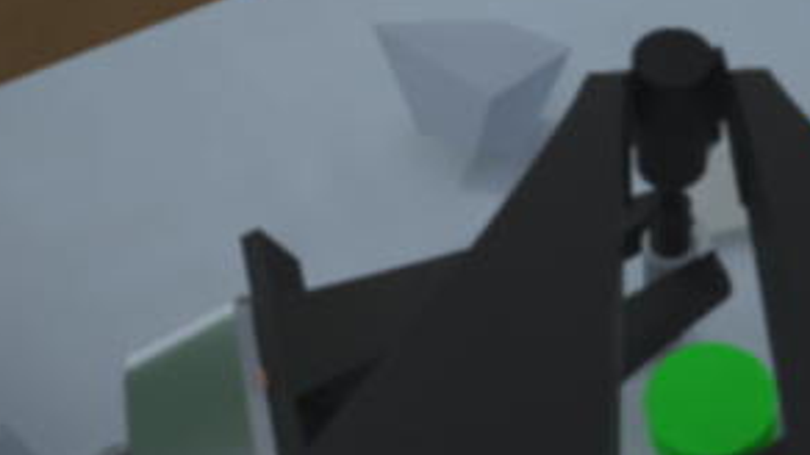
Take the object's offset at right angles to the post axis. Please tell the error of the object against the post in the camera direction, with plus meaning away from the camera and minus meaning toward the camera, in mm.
-2.3 mm
